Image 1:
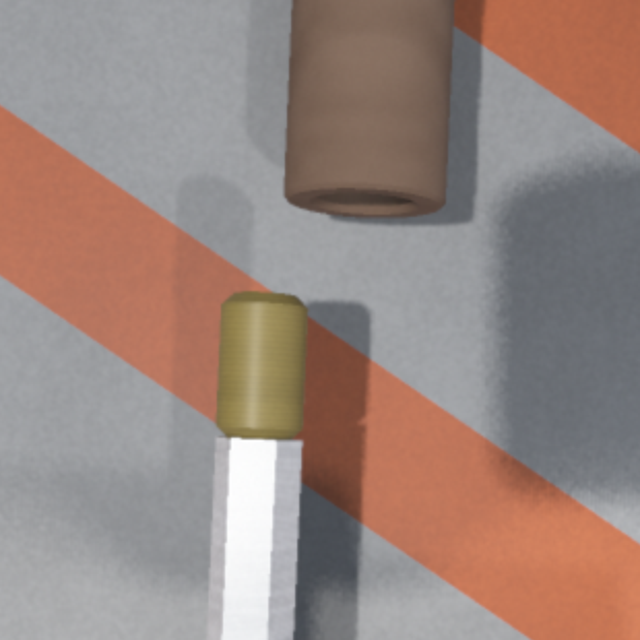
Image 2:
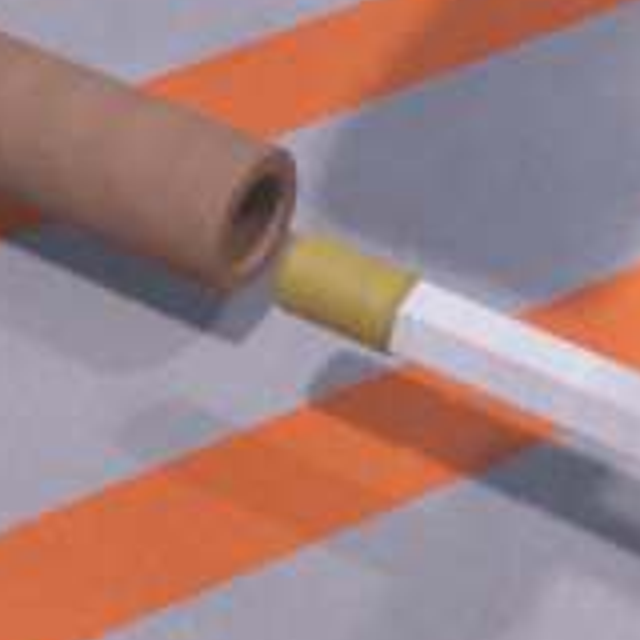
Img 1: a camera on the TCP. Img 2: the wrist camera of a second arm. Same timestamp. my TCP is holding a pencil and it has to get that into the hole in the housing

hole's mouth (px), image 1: (364, 204)
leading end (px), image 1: (265, 295)
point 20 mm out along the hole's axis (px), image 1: (354, 420)
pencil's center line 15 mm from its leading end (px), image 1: (257, 468)
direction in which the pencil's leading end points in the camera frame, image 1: [0.05, -1.00, -0.01]
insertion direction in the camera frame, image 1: [0.04, -1.00, -0.01]
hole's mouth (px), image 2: (257, 222)
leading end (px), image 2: (290, 267)
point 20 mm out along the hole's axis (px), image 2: (441, 300)
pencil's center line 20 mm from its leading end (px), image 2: (487, 352)
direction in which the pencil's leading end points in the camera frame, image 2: [-0.85, -0.34, 0.40]
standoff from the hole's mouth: 9.5 mm
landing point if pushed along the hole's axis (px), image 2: (202, 229)
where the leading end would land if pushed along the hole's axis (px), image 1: (270, 185)

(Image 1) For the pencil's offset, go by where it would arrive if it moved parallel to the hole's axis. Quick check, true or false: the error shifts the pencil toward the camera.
True

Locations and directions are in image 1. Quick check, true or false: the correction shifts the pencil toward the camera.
False

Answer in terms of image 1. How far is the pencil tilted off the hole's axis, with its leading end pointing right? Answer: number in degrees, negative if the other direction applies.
0

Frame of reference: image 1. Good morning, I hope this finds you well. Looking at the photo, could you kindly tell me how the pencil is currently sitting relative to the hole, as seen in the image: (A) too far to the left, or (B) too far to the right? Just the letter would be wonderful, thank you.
A

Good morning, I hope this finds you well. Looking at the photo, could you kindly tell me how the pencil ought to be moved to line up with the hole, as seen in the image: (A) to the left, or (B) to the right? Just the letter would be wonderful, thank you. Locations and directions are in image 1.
B
